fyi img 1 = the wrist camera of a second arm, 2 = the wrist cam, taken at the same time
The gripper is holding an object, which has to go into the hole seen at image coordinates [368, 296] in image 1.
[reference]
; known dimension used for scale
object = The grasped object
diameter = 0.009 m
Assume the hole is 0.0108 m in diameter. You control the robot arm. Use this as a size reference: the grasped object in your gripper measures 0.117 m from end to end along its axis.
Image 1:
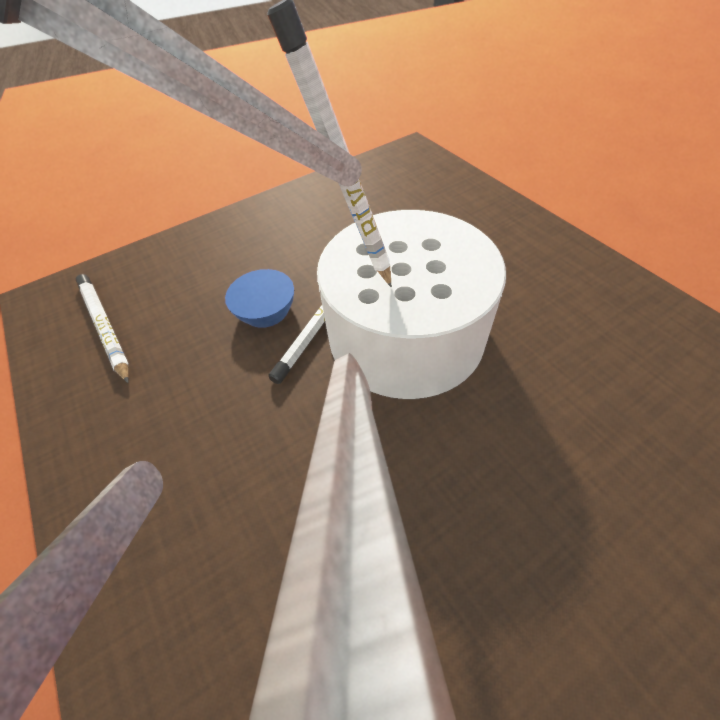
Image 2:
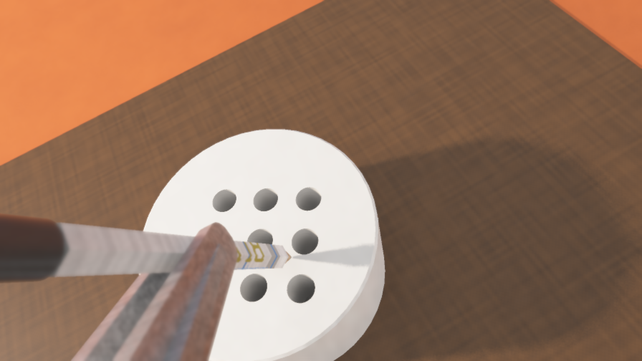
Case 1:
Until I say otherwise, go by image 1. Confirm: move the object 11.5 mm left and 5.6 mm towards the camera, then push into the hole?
Not yet. Tilt the object's back end 17° right and 5° towards the camera, pivoting on its leading end. Then make that move, and push it straight in.
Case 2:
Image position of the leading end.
(390, 286)
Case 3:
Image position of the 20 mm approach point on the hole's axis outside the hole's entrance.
(367, 265)
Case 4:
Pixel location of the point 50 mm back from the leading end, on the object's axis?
(356, 199)
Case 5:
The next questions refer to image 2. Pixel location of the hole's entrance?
(300, 288)
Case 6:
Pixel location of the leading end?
(290, 257)
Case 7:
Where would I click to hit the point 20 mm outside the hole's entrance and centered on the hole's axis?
(287, 273)
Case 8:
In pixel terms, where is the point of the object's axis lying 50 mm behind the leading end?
(227, 255)
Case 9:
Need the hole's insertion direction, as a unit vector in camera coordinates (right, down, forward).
[0.18, 0.47, 0.87]
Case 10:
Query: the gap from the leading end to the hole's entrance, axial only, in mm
0.6 mm
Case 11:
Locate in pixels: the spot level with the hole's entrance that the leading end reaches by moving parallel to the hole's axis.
(290, 257)
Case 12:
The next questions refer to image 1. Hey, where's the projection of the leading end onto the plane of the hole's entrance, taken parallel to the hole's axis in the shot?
(390, 287)
